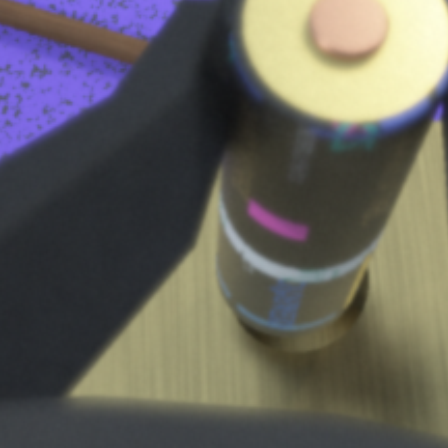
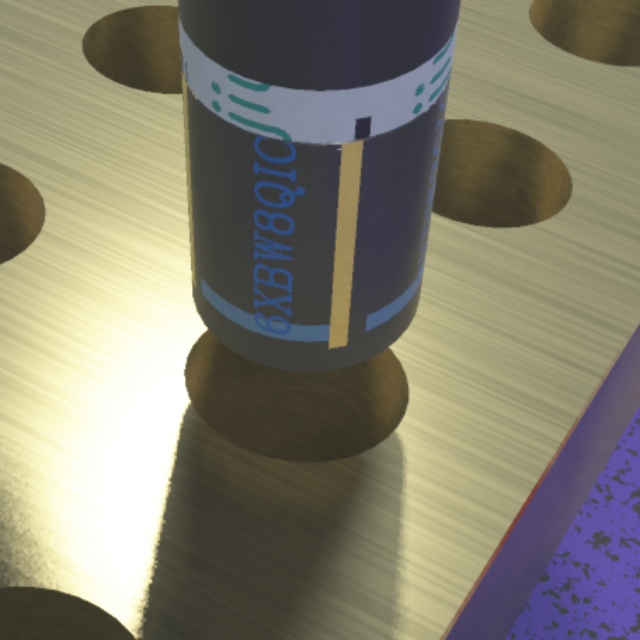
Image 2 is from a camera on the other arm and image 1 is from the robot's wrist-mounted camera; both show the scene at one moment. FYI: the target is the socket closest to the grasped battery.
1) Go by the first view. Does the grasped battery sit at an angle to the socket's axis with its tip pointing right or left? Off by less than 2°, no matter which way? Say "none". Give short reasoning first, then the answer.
Tip at [288, 266]
50 mm back along its center line: [324, 120]
If it were straight, that would be at [254, 118]
The difference has a component of 68.4 px right
At about 9.47 px/mm, that's 68.4 / 9.47 = 7.2 mm
Its rear end leans asin(7.2 / 50) = 8° that way, so its tip points left
=> Left
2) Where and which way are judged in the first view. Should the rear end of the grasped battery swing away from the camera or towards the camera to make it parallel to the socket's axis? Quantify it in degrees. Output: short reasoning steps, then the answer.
Tip at [288, 266]
50 mm back along its center line: [324, 120]
If it were straight, that would be at [254, 118]
The difference has a component of 15.4 px towards the camera
At about 8.5 px/mm, that's 15.4 / 8.5 = 1.8 mm
Its rear end leans asin(1.8 / 50) = 2° that way, so its tip points away from the camera
=> 2° away
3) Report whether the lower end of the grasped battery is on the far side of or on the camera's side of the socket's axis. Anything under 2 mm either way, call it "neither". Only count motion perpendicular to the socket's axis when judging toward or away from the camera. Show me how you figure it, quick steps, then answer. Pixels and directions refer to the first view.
The first view: tip at [288, 266], socket at [298, 281]
The second view: tip at [305, 287], socket at [296, 379]
Let g be the gap along the axis, d the offset away from the first view's camera, and s the offset to the right in the first view
s ≈ -1.0 mm
In the first view it looks 2.4 mm out along the axis: 0.3 g + 0.95 d + 0.01 s = 2.4
In the second view it looks 8.5 mm out along the axis: 0.73 g - 0.19 d - 0.66 s = 8.5
Solving: g = 10.5 mm, d = -0.8 mm
=> neither
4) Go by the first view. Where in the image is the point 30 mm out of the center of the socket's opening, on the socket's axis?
[283, 211]
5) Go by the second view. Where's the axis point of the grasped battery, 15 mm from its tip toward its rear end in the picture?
[310, 163]
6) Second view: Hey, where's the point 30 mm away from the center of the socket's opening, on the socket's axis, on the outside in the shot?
[338, 115]
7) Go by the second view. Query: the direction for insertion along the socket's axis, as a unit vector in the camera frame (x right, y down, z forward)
[-0.08, 0.72, 0.69]
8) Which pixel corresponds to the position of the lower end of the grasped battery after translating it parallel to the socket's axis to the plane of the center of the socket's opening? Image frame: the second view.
[292, 370]
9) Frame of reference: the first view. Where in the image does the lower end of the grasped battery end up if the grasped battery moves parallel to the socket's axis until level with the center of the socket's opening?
[293, 287]
